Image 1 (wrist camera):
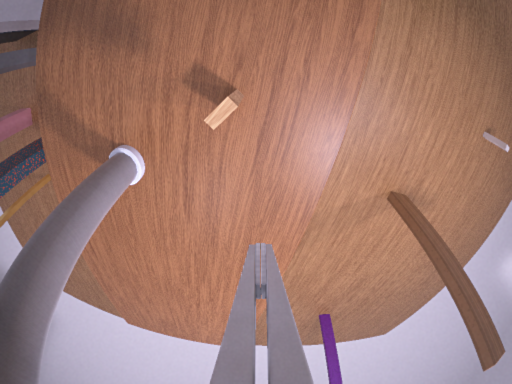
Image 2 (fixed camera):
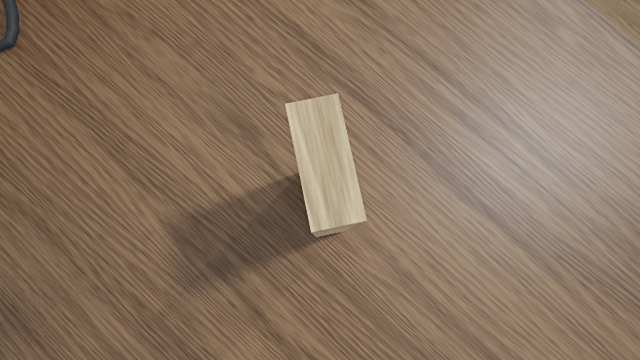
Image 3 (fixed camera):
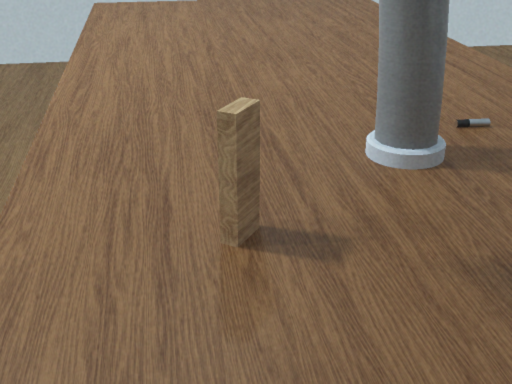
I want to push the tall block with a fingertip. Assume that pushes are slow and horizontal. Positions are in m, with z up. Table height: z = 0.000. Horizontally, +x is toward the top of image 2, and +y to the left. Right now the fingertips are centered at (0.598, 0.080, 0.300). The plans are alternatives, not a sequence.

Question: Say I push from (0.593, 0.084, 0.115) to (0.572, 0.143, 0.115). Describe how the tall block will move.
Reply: It starts to tip over.

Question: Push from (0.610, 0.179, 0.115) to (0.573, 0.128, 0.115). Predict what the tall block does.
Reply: It starts to tip over.
